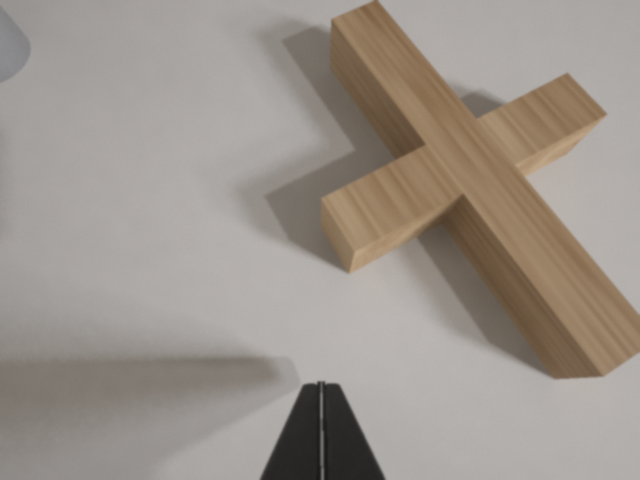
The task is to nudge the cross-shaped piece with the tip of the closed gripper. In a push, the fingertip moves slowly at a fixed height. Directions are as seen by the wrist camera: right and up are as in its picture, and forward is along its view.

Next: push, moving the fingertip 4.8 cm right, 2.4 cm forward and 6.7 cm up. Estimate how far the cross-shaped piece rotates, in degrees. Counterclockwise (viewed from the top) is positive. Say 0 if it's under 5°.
0
